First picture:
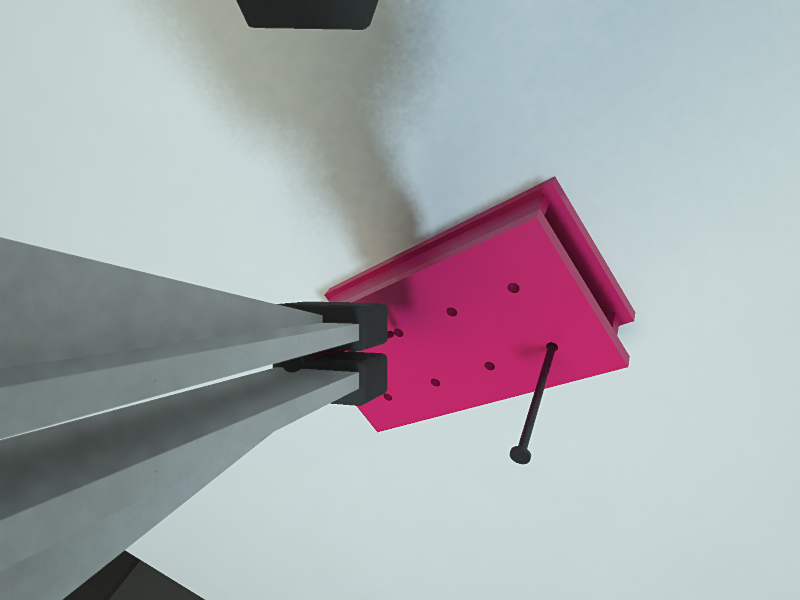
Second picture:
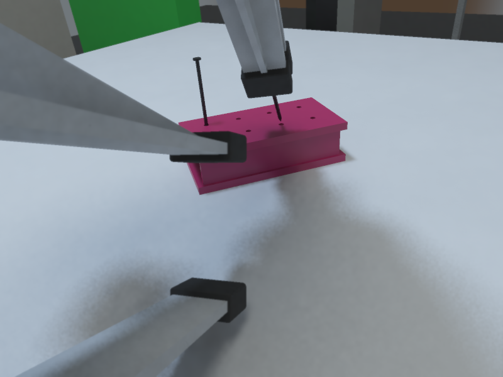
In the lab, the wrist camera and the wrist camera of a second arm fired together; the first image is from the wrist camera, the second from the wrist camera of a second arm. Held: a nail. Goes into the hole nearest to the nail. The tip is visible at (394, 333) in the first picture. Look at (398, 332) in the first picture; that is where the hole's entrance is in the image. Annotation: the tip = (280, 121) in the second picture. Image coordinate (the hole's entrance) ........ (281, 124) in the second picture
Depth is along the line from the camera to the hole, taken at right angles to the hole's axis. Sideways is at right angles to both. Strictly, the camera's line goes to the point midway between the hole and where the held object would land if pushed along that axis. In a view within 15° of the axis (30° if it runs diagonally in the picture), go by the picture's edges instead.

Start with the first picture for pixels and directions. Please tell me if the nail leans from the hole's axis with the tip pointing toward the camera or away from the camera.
away
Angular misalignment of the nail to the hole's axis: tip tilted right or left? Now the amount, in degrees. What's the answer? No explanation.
right, 14°
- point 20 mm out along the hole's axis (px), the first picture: (372, 373)
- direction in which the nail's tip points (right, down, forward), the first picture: [0.34, -0.03, 0.94]
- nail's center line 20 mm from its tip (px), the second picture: (275, 100)
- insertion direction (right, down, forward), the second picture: [0.07, 0.84, 0.53]
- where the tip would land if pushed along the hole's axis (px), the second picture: (281, 125)
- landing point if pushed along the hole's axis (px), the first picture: (397, 328)
